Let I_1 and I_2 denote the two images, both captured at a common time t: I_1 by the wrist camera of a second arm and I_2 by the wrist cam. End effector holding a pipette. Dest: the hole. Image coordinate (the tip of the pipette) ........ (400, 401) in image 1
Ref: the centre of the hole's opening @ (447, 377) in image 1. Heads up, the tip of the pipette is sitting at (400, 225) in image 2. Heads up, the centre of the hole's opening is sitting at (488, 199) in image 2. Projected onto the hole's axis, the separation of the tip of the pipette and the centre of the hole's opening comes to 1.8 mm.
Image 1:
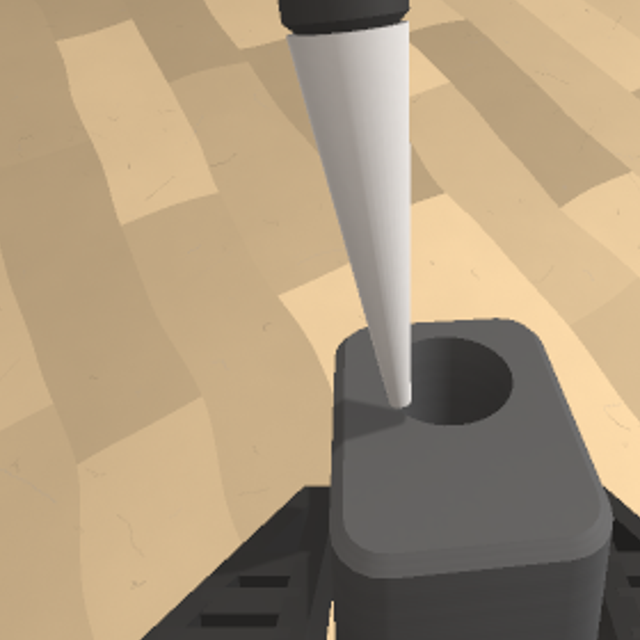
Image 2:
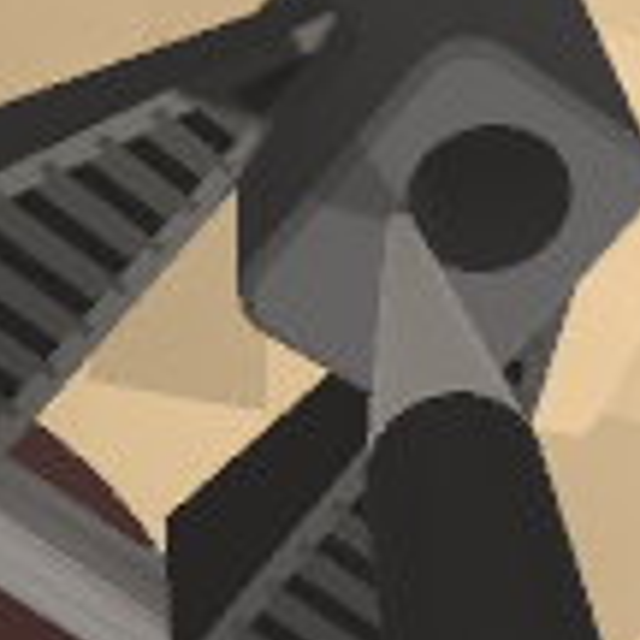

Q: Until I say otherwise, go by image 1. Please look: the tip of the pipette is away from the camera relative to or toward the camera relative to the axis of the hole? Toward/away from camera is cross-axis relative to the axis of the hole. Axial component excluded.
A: toward
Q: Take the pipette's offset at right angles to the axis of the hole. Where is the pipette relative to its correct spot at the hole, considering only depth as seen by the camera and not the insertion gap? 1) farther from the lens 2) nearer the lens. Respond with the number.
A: 2
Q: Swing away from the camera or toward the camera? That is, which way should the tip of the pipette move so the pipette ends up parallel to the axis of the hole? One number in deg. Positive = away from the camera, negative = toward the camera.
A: 6
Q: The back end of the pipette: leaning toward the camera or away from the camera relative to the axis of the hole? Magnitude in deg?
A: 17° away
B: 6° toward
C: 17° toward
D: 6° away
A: D
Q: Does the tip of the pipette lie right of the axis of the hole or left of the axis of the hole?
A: left
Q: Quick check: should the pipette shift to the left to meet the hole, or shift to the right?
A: It should shift to the right.
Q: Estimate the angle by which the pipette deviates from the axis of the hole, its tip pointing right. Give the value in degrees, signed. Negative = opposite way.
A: 7
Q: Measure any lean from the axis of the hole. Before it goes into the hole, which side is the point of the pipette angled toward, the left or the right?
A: It's angled toward the right.
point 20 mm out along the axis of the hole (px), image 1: (451, 209)
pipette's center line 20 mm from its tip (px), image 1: (373, 210)
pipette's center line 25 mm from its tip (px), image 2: (432, 375)
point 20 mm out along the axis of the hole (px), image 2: (528, 348)
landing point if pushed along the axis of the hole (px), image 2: (398, 213)
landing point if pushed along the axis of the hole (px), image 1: (400, 416)
